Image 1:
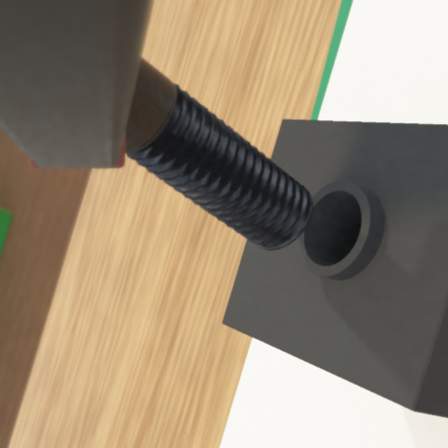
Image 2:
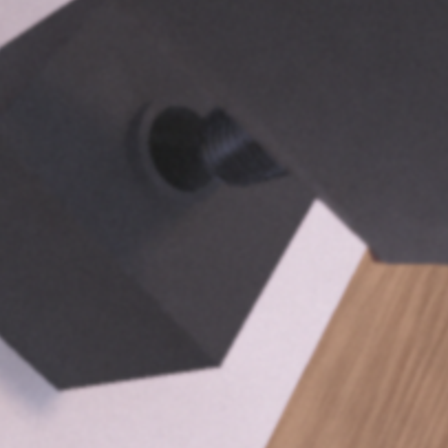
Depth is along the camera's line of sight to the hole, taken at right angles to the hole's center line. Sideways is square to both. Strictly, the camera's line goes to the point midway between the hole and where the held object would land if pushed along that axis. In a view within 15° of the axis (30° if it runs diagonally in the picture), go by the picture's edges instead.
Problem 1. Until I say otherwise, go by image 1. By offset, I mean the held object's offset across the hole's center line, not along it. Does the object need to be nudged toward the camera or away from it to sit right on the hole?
Toward it
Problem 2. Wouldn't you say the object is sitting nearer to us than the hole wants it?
No
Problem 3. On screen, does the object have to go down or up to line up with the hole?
Up
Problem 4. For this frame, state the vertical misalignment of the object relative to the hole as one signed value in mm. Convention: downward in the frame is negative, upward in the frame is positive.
-1.1 mm
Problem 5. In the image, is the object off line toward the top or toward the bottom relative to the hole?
Toward the bottom
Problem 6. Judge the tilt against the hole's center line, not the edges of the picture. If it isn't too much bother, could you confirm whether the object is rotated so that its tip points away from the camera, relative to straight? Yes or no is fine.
Yes
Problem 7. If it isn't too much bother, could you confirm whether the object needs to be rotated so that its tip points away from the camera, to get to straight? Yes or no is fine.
No
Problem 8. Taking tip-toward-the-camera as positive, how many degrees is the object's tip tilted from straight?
-6 degrees
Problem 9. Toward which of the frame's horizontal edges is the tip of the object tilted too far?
Toward the bottom edge
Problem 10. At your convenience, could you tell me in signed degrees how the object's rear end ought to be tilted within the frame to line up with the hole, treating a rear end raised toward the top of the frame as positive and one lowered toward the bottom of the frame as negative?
-14°
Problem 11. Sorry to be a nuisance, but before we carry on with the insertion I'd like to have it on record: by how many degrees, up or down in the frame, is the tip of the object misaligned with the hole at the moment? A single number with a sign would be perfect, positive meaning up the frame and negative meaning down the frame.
-14°
